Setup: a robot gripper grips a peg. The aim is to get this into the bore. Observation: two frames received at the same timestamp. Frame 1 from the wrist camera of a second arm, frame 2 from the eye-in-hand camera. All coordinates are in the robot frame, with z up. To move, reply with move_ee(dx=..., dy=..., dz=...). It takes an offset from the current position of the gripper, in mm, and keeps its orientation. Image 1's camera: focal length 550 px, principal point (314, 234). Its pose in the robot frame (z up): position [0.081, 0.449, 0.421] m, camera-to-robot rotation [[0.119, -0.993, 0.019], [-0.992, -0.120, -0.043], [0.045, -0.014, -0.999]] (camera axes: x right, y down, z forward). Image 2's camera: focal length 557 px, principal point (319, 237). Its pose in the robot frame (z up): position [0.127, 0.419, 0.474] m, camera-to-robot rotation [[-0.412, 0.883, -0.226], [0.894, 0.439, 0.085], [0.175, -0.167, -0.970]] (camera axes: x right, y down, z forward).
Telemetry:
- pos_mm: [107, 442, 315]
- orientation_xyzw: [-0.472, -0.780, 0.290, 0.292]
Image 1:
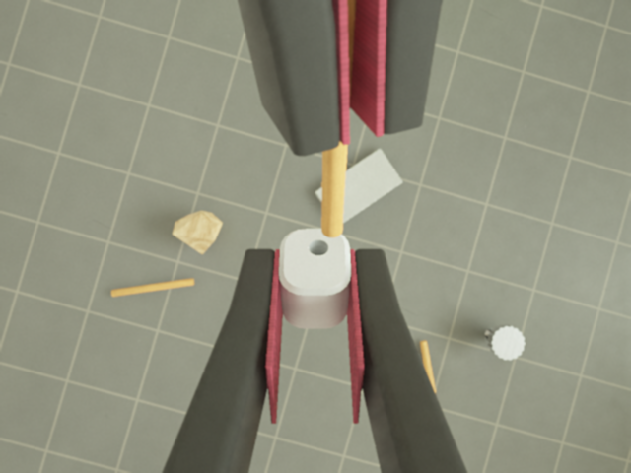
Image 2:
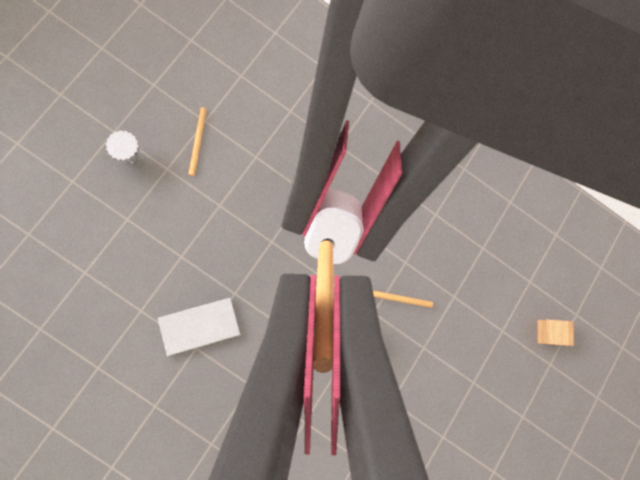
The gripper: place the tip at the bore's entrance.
move_ee(dx=-5, dy=2, dz=-16)
